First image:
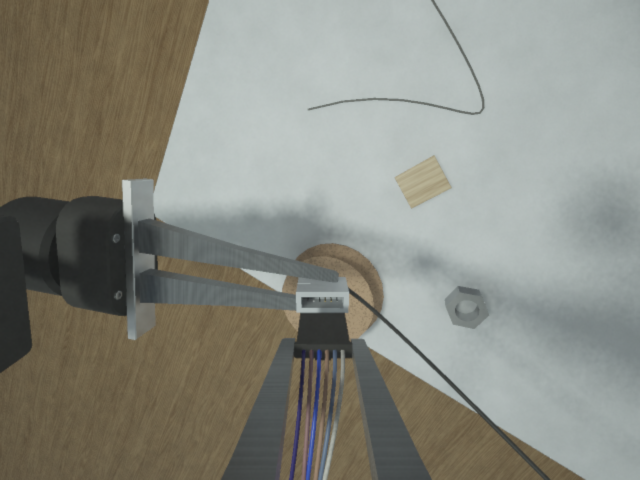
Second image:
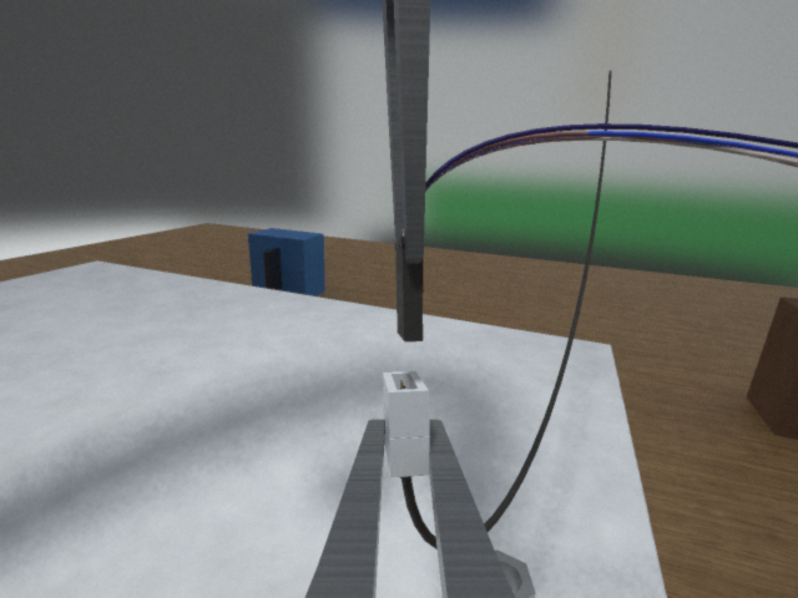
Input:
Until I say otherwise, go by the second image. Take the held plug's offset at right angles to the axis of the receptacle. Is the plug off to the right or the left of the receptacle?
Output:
It's off to the right.
